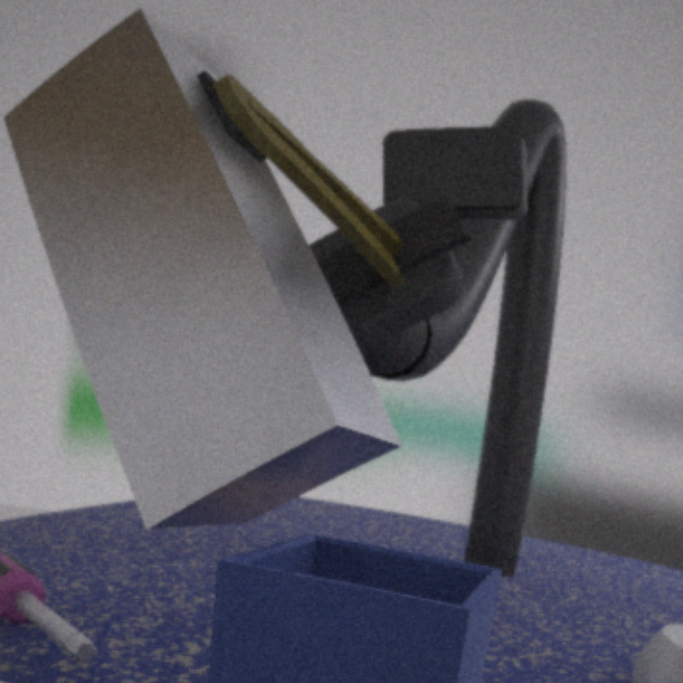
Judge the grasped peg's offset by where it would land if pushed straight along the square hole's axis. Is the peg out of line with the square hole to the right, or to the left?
left
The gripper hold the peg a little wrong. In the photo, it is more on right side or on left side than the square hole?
Left side
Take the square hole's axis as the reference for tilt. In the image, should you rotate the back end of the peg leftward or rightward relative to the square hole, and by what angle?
Rightward, 30°
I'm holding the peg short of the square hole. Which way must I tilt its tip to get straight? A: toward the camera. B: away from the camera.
B
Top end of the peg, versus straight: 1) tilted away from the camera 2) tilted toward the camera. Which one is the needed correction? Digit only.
2
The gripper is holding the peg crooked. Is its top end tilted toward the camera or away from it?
away
